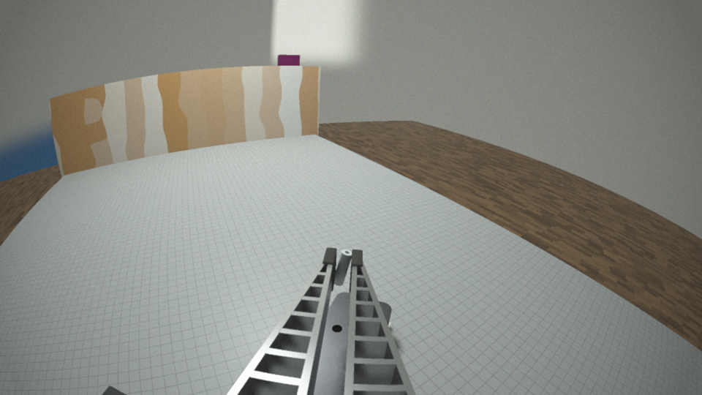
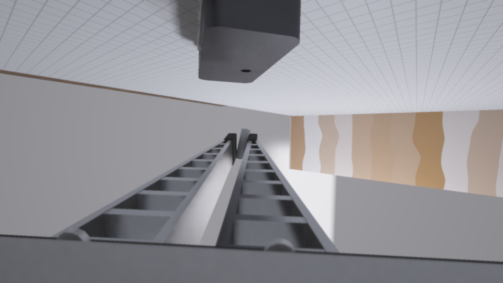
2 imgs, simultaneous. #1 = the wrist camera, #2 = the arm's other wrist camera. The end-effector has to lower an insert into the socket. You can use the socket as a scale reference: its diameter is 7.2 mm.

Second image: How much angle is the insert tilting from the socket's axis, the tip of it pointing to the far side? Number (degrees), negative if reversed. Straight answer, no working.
-8
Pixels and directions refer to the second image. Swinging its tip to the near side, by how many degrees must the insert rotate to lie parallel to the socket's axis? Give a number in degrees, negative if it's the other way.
-8
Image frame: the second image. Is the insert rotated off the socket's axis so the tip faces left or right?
Right
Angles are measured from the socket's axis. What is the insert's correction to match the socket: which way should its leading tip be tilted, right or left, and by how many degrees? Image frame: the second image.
Left, 11 degrees
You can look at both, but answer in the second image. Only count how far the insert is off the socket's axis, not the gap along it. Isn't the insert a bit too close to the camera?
No
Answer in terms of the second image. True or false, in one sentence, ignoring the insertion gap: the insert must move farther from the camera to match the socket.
False, it must not move farther from the camera.
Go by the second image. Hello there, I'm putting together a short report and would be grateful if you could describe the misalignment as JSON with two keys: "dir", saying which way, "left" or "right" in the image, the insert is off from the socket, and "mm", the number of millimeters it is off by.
{"dir": "right", "mm": 1.0}
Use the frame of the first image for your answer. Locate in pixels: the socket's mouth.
[337, 328]
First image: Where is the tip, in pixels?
[338, 282]
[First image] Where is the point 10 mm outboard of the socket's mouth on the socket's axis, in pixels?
[337, 319]
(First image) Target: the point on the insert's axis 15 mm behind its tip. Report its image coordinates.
[344, 262]
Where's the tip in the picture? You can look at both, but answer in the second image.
[246, 128]
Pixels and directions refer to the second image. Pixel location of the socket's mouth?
[245, 70]
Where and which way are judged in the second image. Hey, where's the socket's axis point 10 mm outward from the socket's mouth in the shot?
[245, 85]
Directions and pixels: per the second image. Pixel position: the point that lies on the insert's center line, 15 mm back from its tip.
[241, 148]
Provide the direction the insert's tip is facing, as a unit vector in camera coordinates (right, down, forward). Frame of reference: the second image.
[0.21, -0.96, -0.17]
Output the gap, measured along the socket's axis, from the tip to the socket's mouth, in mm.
39.4
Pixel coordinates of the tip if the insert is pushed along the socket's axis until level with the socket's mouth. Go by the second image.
[247, 72]
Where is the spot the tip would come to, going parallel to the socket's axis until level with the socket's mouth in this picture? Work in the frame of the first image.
[336, 323]
